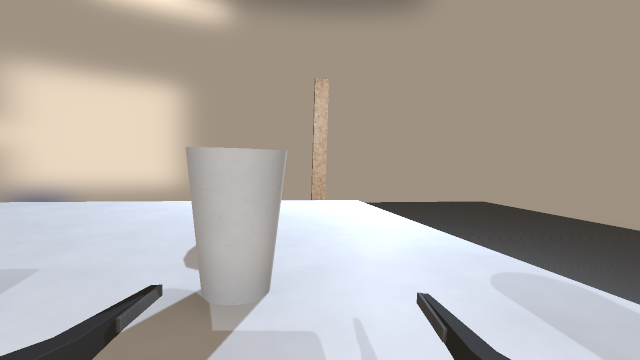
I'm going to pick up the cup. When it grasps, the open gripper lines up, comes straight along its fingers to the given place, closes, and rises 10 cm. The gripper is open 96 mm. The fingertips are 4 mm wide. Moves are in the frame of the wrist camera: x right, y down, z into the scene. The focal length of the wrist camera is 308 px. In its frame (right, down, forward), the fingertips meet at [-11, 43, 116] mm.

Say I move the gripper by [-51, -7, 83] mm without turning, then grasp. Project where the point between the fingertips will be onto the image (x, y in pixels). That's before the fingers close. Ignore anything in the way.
[224, 234]

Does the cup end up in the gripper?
No

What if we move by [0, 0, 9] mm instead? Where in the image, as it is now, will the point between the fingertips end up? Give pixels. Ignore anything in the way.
[291, 285]

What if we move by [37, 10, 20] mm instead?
[376, 299]
